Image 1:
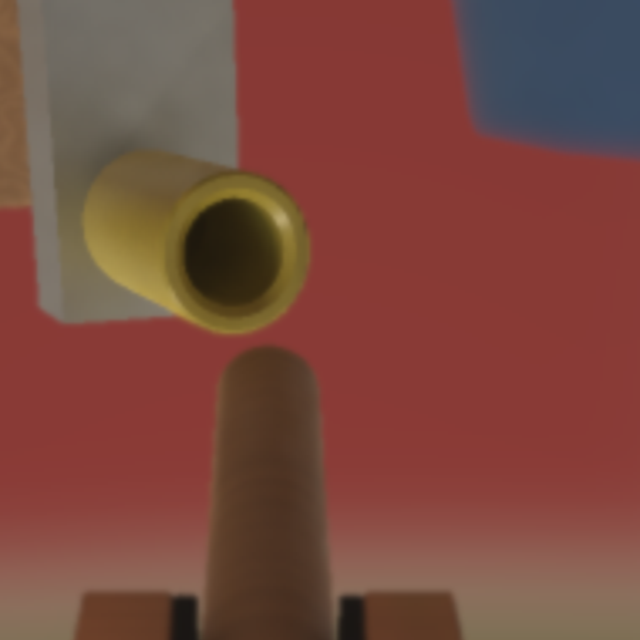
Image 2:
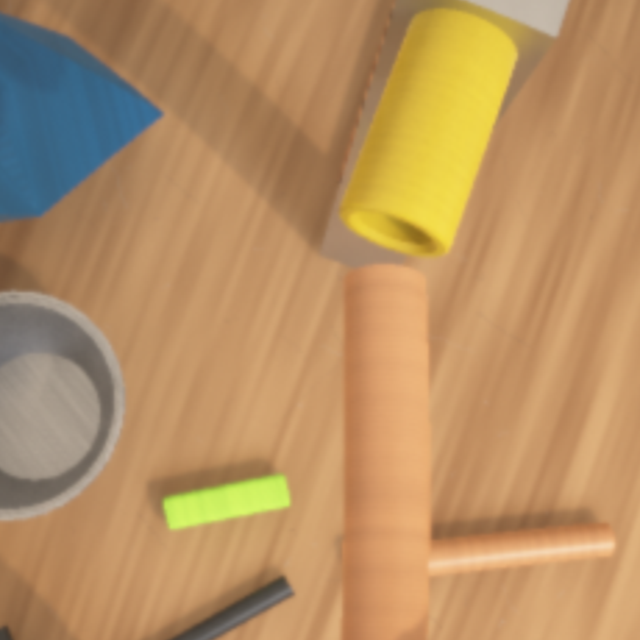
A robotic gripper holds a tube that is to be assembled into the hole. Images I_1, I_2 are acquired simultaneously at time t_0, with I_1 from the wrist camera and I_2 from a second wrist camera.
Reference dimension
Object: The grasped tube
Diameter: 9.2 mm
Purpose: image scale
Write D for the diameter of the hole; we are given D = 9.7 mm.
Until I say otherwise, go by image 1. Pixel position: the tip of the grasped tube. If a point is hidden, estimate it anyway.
(268, 395)
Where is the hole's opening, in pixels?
(236, 253)
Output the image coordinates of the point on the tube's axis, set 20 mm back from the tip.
(268, 485)
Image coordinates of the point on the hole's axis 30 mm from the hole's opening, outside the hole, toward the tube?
(351, 297)
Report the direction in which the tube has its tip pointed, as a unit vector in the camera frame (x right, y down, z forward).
[0.00, -0.54, 0.84]
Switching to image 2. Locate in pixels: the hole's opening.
(392, 233)
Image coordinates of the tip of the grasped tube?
(384, 281)
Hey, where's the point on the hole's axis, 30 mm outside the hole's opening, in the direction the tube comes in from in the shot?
(313, 450)
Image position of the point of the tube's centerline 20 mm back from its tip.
(386, 450)
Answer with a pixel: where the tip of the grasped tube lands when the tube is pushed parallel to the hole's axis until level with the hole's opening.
(411, 207)
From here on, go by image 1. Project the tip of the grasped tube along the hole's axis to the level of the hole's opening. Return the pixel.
(236, 376)
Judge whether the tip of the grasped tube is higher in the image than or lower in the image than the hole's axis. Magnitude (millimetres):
10.1 mm lower
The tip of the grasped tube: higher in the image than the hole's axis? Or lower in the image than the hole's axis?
Lower
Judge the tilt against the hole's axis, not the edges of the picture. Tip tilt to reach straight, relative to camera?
12° toward the camera.
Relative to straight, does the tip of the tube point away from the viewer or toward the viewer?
away
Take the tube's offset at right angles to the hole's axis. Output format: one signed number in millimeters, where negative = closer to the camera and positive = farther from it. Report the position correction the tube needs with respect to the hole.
-4.8
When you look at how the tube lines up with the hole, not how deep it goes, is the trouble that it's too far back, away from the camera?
Yes
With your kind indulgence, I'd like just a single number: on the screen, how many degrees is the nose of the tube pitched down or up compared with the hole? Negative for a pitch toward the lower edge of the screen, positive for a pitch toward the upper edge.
+17°
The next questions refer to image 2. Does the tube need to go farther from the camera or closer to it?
Farther from the camera, by 11.1 mm.
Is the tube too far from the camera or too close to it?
Too close to the camera, by 11.1 mm.
